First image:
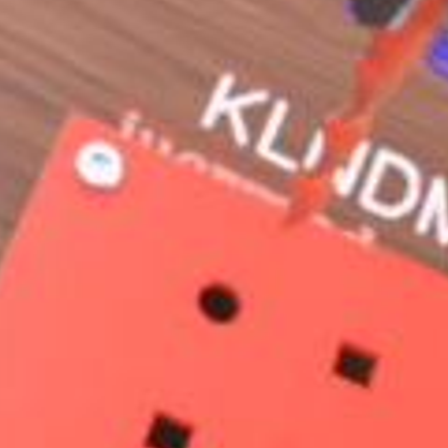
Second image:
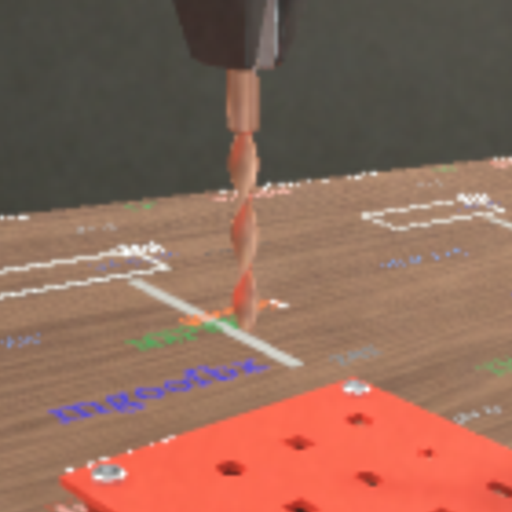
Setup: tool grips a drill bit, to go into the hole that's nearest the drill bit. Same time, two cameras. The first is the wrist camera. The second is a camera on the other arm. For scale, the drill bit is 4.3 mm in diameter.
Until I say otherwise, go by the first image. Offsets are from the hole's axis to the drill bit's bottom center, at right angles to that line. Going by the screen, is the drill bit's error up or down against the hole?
The error is down on the screen.

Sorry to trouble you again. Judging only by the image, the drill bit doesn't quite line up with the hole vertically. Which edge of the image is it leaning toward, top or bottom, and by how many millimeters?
Bottom, 1.1 mm

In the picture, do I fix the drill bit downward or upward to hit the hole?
Fix it upward in the picture.

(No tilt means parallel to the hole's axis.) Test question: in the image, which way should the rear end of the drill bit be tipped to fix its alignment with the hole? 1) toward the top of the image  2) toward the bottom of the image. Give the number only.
2

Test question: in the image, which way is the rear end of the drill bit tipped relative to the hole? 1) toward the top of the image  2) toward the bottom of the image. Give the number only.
1
